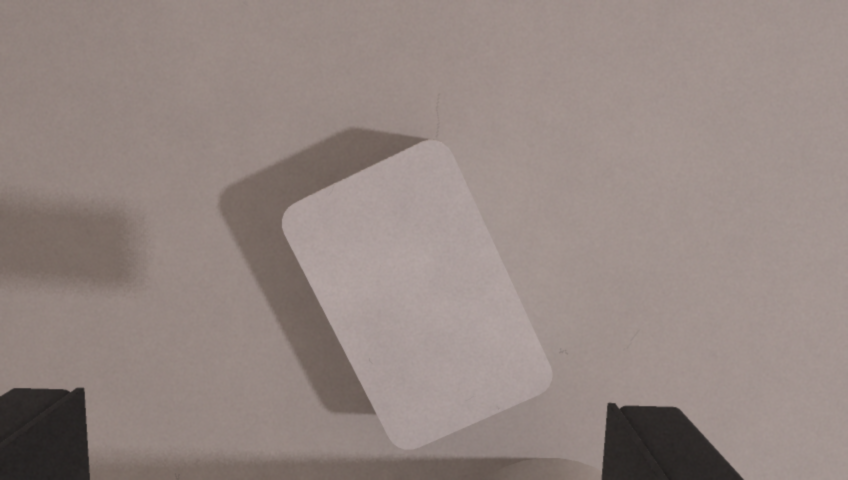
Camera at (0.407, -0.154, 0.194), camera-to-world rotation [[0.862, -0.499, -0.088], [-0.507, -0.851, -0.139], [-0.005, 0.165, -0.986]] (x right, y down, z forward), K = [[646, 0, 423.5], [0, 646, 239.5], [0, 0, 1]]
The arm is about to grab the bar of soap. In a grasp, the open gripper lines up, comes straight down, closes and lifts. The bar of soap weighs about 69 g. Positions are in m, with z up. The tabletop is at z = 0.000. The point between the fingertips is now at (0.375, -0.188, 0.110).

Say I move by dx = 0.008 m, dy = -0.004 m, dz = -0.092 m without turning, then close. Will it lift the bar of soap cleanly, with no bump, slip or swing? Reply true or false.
true
